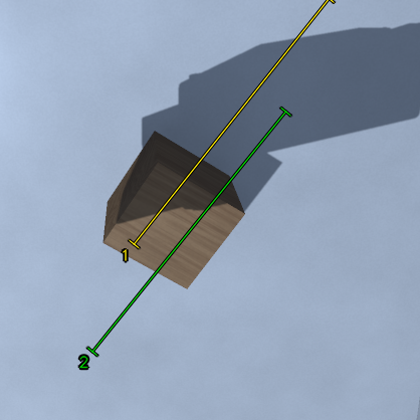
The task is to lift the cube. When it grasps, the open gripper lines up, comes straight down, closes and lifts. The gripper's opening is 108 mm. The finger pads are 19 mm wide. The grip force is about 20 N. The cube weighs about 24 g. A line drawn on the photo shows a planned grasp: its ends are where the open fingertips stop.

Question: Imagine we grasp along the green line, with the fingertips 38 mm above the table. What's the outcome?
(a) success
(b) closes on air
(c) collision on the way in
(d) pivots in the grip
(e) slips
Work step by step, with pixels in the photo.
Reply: Open fingertips: (92, 351) and (285, 111)
Way in: clear.
Between the pads: nothing. They close 3 mm short of it.
Answer: b
